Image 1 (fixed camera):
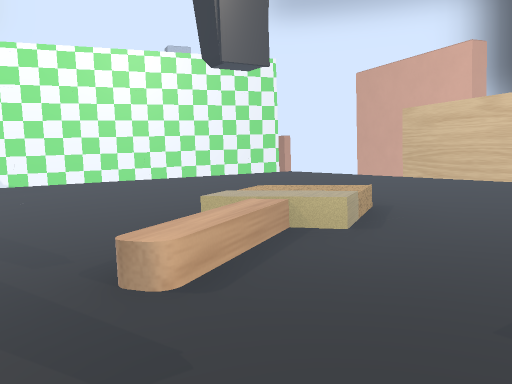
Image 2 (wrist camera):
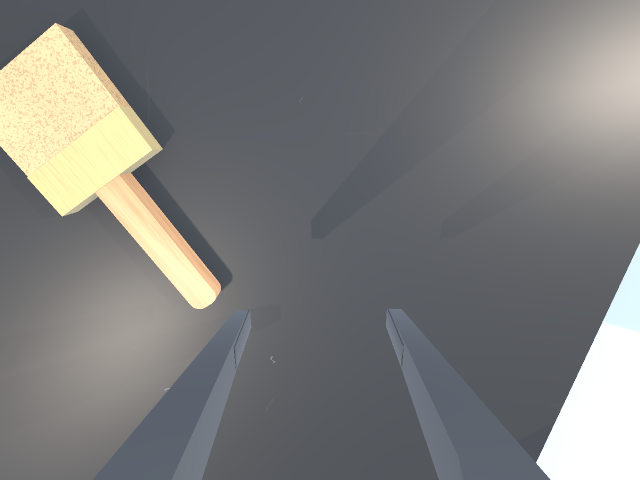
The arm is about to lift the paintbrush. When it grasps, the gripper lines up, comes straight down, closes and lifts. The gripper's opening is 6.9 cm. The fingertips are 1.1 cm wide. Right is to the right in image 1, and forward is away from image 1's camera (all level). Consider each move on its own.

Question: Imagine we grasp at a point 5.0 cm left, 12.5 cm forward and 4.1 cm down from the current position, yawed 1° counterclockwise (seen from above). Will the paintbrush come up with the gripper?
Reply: No.

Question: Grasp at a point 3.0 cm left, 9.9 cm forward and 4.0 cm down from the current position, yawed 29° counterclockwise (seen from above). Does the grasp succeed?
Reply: Yes

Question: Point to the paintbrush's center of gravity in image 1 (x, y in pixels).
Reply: (277, 208)

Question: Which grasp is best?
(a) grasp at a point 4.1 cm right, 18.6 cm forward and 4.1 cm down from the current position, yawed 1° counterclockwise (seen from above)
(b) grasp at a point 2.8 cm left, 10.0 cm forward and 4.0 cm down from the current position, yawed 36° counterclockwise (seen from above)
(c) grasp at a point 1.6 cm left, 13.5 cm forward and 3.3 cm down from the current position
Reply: (b)

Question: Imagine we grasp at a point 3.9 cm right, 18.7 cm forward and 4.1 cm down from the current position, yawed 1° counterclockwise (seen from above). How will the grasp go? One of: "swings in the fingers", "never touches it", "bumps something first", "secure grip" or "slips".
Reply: slips

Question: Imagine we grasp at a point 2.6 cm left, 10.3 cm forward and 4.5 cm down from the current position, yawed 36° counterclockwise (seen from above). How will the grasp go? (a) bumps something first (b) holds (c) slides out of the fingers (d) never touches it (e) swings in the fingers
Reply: b

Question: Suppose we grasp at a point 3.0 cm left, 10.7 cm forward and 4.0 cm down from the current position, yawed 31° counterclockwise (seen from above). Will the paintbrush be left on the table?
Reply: No
